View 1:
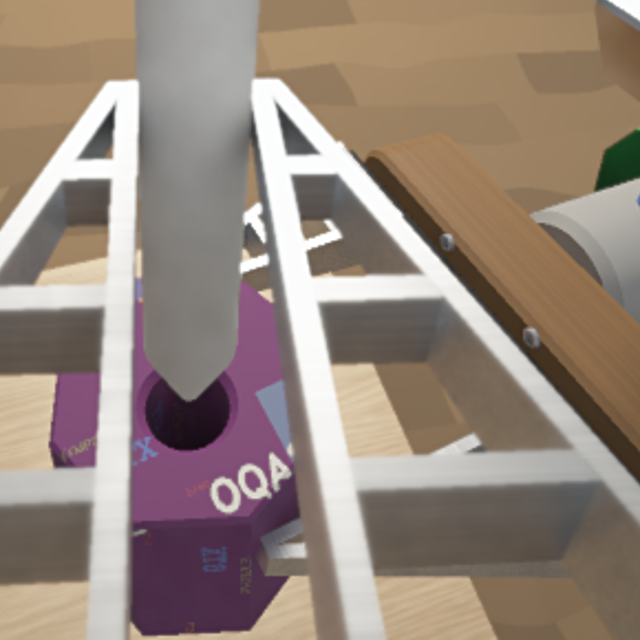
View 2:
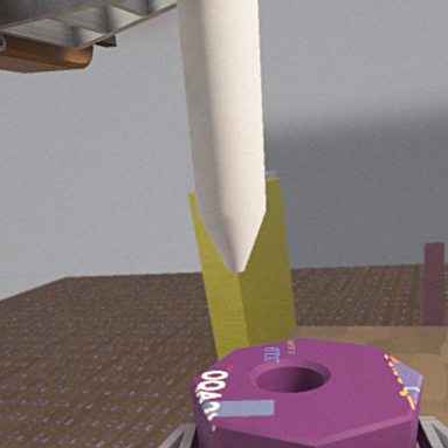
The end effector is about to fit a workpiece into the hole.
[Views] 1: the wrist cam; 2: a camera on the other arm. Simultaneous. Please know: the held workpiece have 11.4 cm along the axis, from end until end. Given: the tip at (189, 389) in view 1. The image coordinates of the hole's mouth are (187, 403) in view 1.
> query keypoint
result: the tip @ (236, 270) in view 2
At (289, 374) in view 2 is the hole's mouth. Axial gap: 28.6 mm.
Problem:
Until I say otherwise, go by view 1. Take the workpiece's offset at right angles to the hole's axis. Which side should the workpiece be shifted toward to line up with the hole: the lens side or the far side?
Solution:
the far side
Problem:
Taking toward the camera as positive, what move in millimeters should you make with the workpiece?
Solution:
-14 mm
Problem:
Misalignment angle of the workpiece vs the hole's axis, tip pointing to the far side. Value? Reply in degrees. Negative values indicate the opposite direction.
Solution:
-1
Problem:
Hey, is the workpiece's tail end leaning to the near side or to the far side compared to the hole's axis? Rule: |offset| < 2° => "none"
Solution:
none
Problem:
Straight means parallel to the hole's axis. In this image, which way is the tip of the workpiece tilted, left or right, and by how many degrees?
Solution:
Left, 3 degrees
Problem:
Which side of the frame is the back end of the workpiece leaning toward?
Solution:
Right
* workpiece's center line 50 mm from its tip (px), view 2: (220, 44)
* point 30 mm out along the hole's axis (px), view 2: (287, 267)
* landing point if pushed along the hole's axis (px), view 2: (242, 369)
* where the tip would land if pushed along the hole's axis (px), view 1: (193, 468)
